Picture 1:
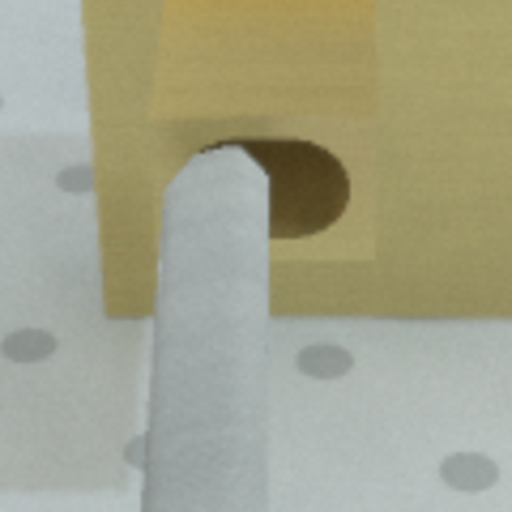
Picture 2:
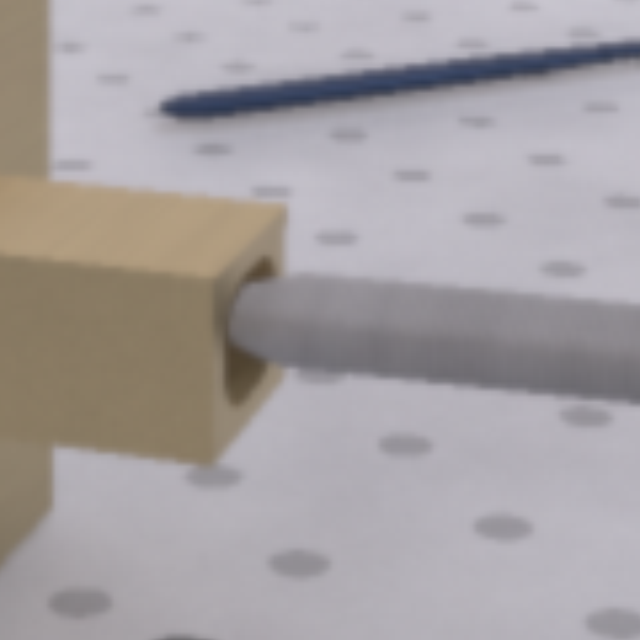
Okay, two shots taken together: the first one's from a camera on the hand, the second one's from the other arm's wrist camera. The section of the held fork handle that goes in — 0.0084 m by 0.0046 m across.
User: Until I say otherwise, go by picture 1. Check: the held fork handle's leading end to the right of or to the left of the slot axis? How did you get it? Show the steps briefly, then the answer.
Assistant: Leading end at (217, 164), slot at (264, 189)
Gap along the axis ≈ 0.2 mm
Pushed straight in, it lands at (218, 162)
Its miss has a component of 48.2 px to the left
Scale that way ≈ 12.44 px/mm
Offset = 48.2 / 12.44 = 3.9 mm
Answer: Left

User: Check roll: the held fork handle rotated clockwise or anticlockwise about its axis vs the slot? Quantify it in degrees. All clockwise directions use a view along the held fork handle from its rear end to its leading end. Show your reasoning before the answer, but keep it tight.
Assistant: Across its leading end, its midline runs from (188, 171) to (247, 156)
Matched to the slot, that would run from (186, 164) to (249, 163)
So it's rolled about 16° anticlockwise
Answer: Anticlockwise, 16 deg

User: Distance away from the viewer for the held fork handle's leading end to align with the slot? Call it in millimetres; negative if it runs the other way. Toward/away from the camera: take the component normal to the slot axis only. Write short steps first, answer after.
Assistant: Picture 1: leading end at (217, 164), slot at (264, 189)
Picture 2: leading end at (239, 313), slot at (251, 331)
Let g be the gap along the axis, d the offset away from picture 1's camera, and s the offset to the right in picture 1
s ≈ -3.9 mm
In picture 1 it looks -1.9 mm out along the axis: 0.57 g + 0.82 d + 0.02 s = -1.9
In picture 2 it looks -1.0 mm out along the axis: 0.96 g + 0.08 d + 0.26 s = -1.0
Solving: g = 0.2 mm, d = -2.4 mm
Answer: 2.4
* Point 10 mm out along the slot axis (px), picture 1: (261, 262)
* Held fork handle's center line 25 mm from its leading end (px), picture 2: (580, 347)
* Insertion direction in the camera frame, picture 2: [-0.96, -0.07, 0.28]
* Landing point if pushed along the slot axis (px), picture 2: (236, 313)

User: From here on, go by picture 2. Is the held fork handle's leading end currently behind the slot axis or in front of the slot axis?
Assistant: In front

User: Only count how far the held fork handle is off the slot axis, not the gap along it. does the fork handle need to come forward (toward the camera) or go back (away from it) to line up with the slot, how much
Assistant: back, 4.4 mm
